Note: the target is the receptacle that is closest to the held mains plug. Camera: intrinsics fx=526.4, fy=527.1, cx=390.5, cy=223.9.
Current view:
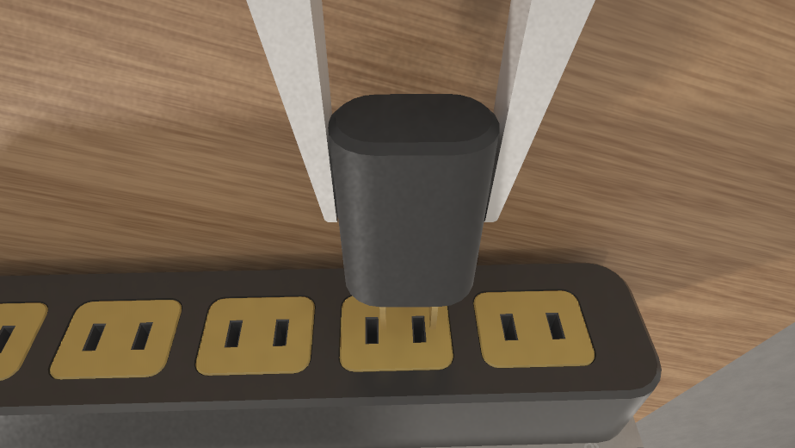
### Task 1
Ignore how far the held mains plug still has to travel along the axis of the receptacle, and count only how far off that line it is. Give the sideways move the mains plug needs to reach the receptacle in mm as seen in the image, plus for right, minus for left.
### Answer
-3 mm

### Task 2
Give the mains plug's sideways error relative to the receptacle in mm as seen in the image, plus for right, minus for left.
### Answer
+3 mm

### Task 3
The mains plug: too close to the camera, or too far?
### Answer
Too close

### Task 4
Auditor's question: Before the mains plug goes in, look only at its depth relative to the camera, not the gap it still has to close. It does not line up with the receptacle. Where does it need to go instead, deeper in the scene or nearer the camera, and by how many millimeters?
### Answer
Deeper in the scene, 1 mm
